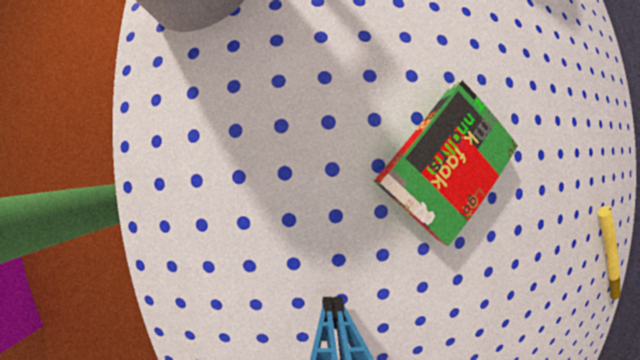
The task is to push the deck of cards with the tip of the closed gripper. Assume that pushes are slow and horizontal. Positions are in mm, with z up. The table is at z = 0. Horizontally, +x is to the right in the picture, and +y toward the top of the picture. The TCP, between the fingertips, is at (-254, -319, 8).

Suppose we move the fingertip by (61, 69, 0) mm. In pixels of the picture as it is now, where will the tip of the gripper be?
(434, 189)

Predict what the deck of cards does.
It slides along with almost no turn.

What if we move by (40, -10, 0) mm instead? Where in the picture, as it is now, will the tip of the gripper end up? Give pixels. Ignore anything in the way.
(392, 312)

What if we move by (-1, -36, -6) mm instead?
(328, 341)
